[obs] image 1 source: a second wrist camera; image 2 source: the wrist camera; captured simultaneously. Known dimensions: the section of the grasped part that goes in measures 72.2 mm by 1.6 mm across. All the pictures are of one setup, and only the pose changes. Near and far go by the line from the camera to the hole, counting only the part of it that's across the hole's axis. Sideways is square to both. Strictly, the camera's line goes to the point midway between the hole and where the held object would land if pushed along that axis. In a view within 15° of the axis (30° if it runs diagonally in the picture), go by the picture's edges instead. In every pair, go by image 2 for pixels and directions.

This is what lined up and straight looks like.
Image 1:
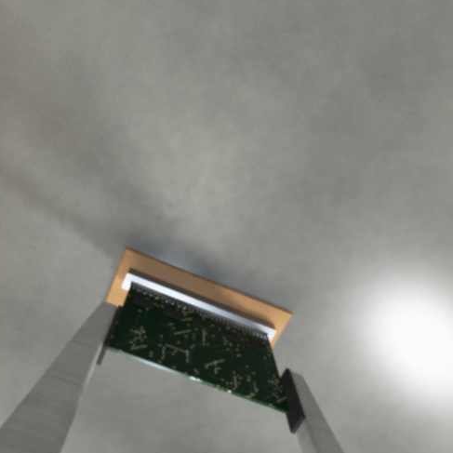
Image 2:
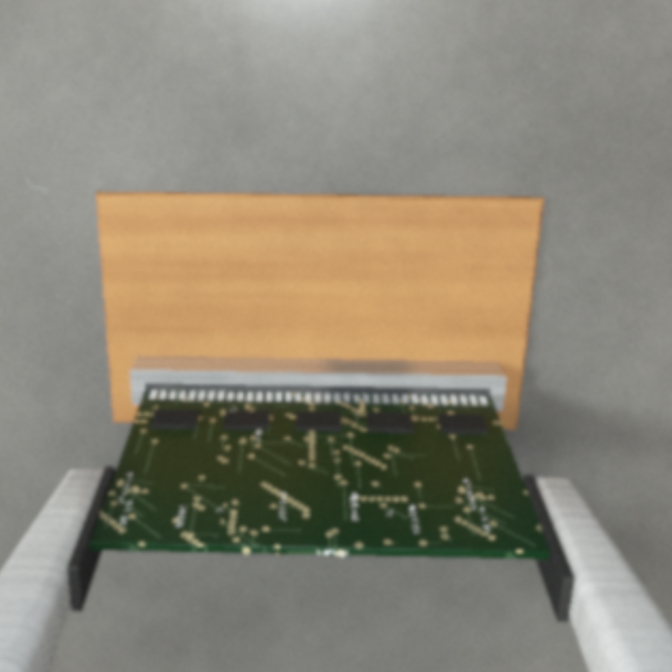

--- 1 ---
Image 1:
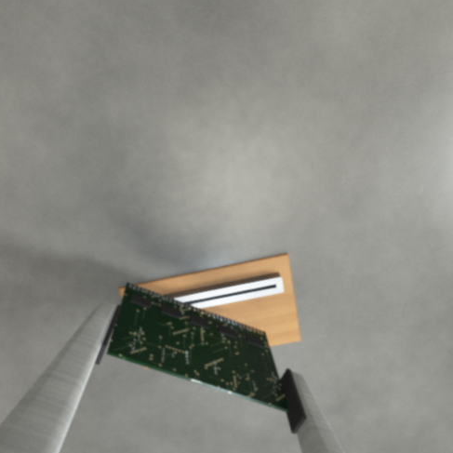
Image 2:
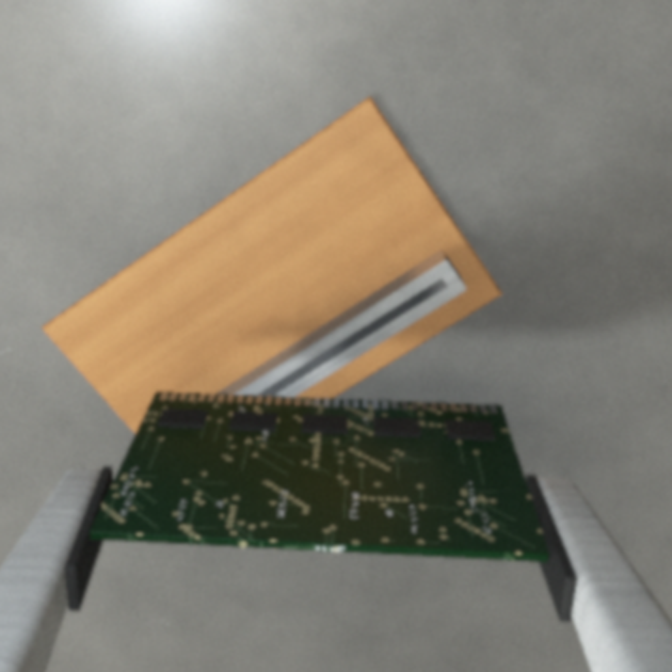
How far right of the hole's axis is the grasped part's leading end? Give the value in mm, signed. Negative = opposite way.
4.6
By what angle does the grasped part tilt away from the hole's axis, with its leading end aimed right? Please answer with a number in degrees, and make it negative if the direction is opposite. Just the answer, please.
3
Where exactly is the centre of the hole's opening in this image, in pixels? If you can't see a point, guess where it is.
(304, 370)
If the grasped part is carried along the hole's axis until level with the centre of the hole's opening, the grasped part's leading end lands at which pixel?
(325, 371)
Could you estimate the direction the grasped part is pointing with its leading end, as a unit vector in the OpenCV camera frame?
[0.07, -0.36, 0.93]

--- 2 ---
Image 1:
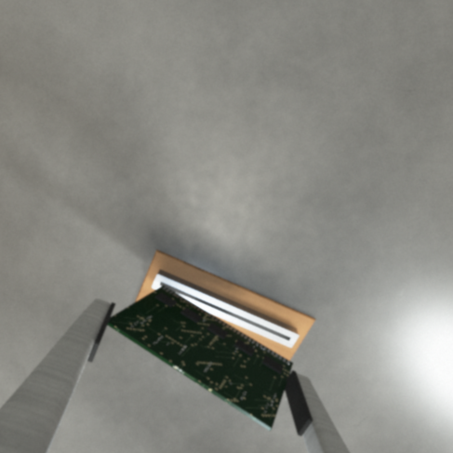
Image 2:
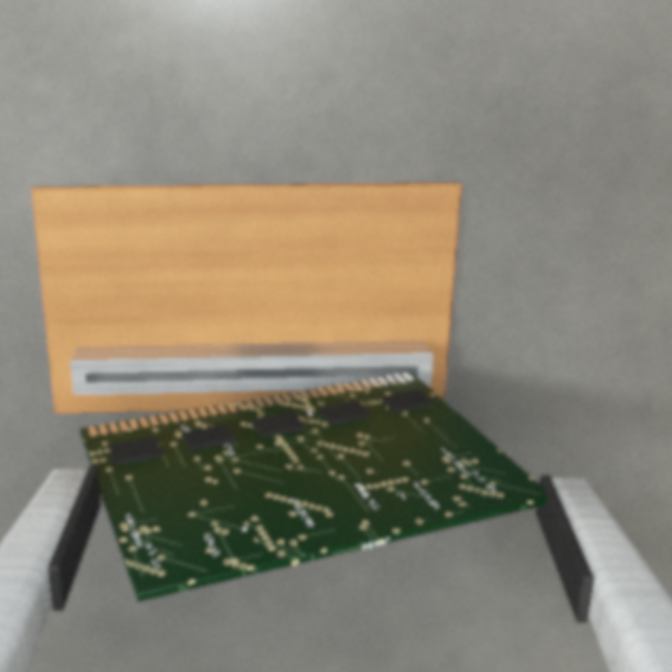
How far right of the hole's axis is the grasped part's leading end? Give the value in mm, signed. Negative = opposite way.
0.0
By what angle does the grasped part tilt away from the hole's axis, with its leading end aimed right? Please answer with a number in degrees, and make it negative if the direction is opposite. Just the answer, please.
-17
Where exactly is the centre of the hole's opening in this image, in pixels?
(253, 374)
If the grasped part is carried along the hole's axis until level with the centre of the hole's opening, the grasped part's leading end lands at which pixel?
(253, 374)
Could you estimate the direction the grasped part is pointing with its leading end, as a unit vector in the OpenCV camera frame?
[-0.35, -0.36, 0.86]

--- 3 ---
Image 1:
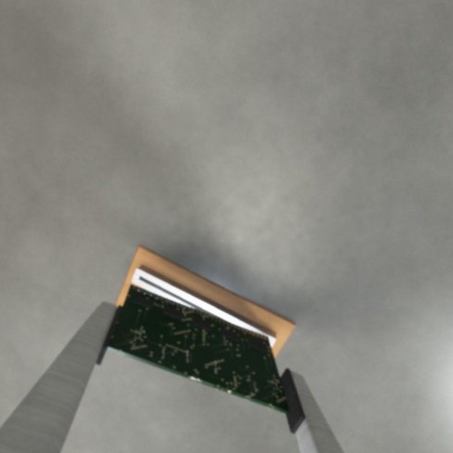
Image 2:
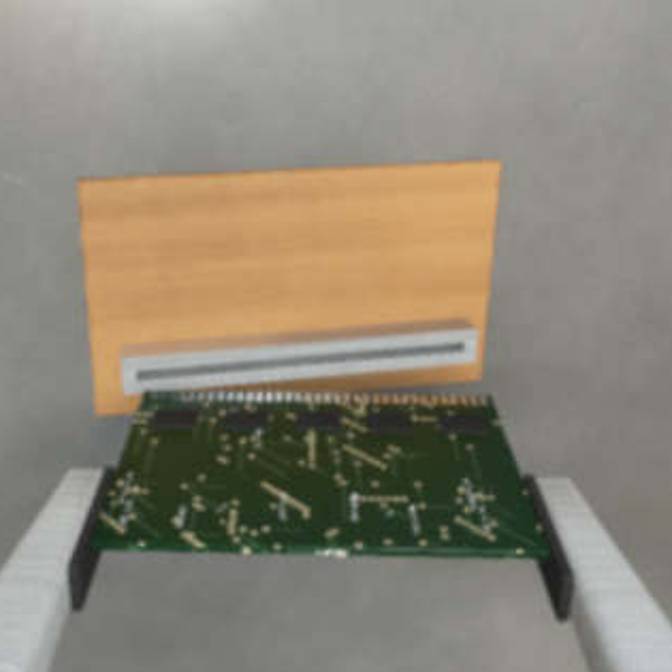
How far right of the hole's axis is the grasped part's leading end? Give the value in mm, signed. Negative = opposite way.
-1.5
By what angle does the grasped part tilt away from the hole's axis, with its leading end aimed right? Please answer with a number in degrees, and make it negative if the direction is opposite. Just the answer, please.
12
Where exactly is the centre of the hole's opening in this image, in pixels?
(306, 360)
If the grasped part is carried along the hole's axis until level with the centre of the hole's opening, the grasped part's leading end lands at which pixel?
(306, 375)
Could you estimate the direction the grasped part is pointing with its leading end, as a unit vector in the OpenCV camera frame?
[0.03, -0.39, 0.92]
